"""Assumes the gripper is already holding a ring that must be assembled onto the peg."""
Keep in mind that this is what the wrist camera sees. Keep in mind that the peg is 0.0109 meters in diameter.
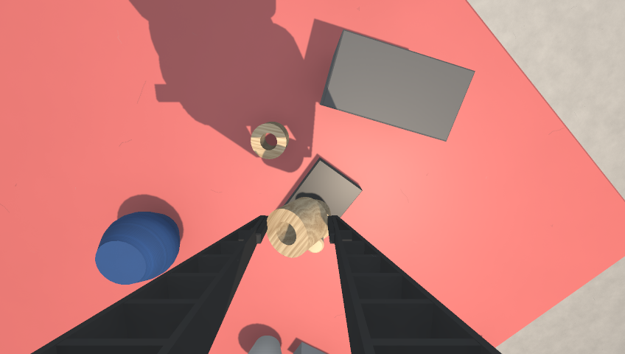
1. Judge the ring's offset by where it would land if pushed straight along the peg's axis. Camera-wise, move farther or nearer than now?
Farther

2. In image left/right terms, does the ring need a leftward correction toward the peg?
No

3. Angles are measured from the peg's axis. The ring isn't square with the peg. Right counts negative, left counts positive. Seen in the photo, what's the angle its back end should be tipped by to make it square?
-30°

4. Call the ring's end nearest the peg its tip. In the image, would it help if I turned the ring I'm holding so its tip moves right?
No

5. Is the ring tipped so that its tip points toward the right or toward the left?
Its tip points toward the right.
